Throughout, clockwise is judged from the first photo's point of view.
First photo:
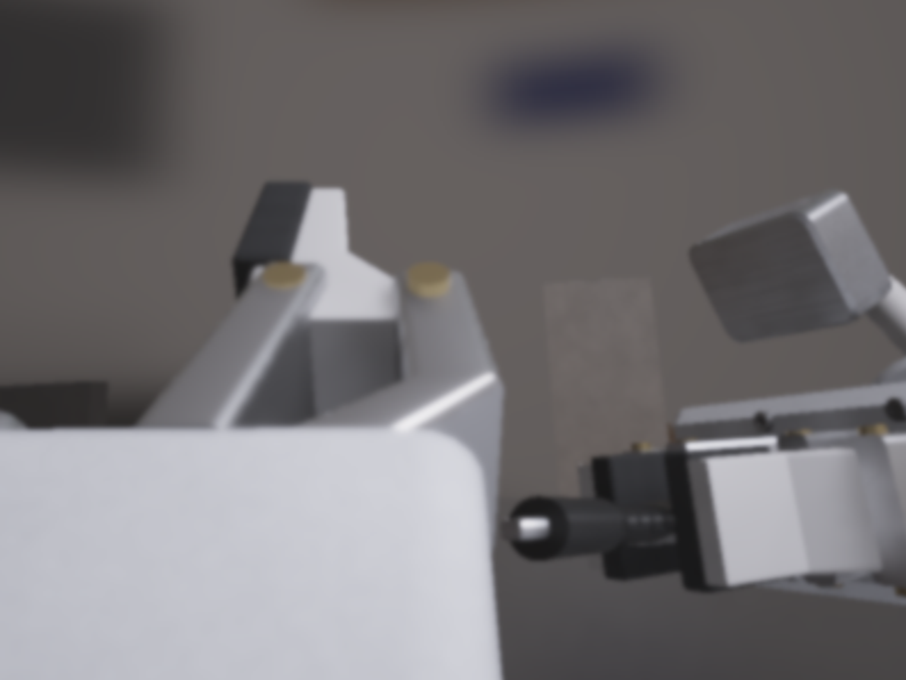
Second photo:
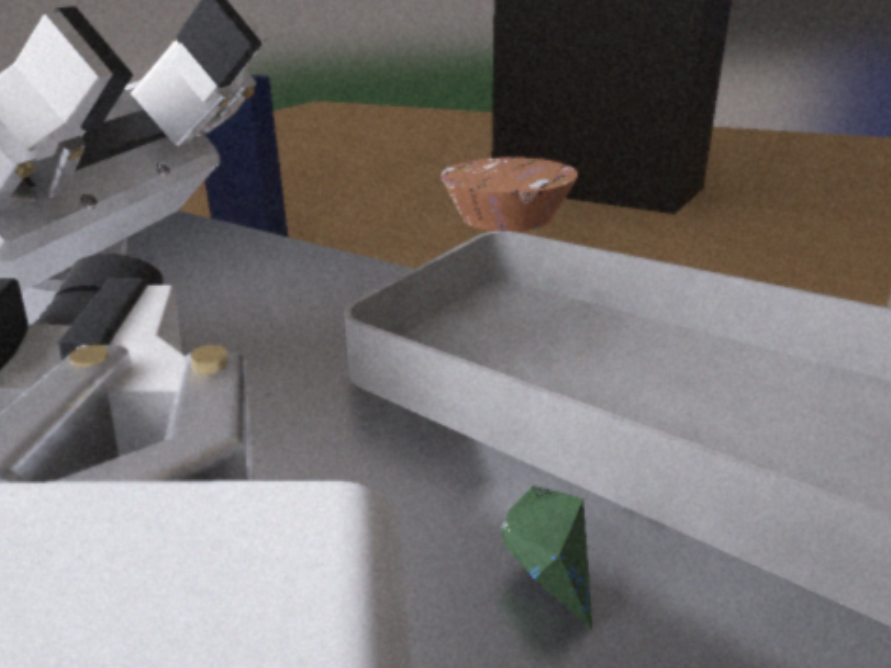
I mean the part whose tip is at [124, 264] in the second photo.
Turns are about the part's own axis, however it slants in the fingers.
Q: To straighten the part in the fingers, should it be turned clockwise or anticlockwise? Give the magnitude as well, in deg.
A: 5 deg clockwise
